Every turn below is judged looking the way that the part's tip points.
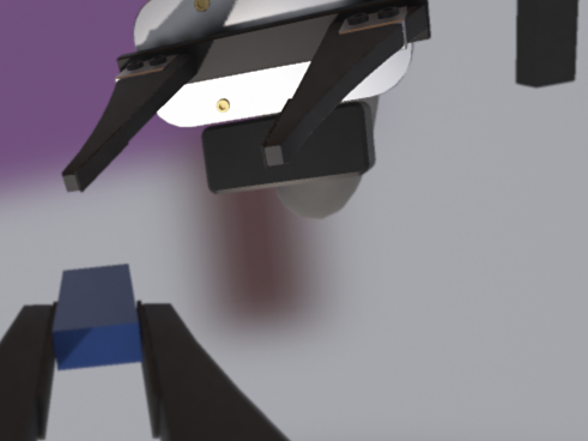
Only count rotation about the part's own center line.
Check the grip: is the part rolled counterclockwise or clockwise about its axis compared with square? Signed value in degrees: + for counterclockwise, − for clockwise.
+6

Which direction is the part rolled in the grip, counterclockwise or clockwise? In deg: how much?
6° counterclockwise
